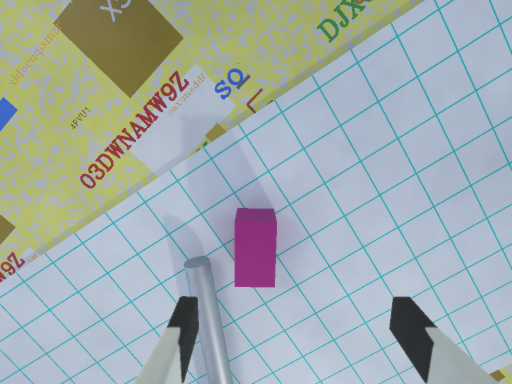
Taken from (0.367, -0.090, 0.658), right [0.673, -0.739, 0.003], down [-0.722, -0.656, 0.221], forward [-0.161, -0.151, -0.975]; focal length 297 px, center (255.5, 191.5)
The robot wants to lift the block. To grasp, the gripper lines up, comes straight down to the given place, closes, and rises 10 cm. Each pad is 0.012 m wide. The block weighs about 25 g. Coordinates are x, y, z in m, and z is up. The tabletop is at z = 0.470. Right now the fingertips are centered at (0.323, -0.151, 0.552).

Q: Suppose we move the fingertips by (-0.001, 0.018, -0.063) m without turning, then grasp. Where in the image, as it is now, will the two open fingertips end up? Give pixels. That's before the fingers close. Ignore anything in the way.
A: (194, 230) and (322, 230)

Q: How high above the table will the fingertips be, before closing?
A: 0.019 m

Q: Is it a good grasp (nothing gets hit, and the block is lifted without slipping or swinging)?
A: Yes.

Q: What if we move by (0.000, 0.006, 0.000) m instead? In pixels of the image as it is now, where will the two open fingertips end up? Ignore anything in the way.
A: (187, 303) and (379, 303)

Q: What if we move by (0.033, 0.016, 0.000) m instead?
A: (221, 228) and (426, 229)
